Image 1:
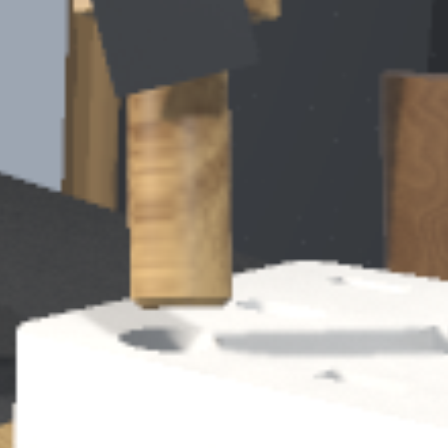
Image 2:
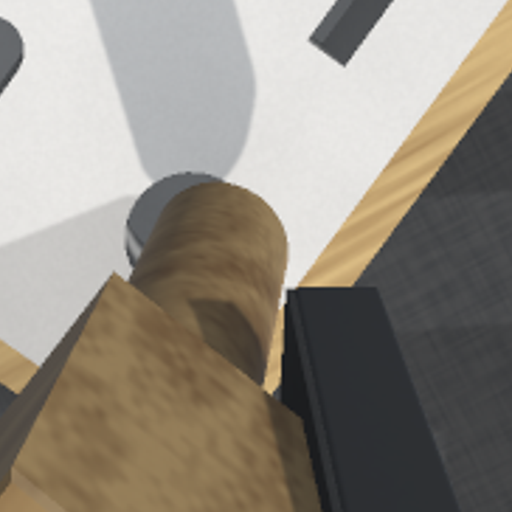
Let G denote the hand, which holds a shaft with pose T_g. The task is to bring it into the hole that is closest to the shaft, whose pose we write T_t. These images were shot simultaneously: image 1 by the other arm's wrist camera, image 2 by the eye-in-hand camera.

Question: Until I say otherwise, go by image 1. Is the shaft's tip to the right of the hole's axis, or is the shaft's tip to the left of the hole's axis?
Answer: right

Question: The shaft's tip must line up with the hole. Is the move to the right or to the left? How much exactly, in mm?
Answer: 2 mm left

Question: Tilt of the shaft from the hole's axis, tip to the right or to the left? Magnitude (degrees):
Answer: 3° right

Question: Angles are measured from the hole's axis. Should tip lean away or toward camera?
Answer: away

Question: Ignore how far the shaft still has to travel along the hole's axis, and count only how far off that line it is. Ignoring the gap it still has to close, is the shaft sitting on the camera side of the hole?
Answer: Yes

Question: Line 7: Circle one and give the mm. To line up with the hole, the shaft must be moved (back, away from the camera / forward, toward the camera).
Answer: Back, away from the camera, 3 mm

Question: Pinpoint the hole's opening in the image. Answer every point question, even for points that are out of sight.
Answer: (170, 339)

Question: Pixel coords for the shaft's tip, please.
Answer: (181, 307)

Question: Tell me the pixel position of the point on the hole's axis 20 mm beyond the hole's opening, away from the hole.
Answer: (175, 222)

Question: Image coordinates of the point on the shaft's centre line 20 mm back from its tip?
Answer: (179, 187)

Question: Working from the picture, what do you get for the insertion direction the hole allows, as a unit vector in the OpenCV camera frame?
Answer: [-0.05, 0.99, 0.16]

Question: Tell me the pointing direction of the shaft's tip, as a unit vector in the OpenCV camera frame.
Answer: [0.01, 1.00, -0.06]

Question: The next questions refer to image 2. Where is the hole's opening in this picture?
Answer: (191, 237)

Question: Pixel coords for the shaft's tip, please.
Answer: (221, 242)

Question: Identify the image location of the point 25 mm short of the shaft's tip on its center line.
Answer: (190, 334)

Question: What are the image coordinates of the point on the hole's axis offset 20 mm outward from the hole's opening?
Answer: (202, 297)

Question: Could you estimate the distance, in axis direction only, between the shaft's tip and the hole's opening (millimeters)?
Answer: 6

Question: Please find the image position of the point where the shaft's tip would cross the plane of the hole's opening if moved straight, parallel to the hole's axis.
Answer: (217, 225)

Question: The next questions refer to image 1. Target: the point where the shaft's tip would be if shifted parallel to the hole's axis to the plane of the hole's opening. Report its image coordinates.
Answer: (179, 344)

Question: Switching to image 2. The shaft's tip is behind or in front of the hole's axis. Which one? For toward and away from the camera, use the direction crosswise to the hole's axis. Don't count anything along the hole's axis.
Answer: in front

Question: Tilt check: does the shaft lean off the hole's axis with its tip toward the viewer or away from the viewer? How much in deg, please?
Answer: 1° toward

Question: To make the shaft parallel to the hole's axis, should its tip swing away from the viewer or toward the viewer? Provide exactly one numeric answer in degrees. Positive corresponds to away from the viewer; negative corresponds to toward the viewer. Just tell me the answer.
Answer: 1

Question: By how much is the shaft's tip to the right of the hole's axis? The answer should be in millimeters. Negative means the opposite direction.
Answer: 4
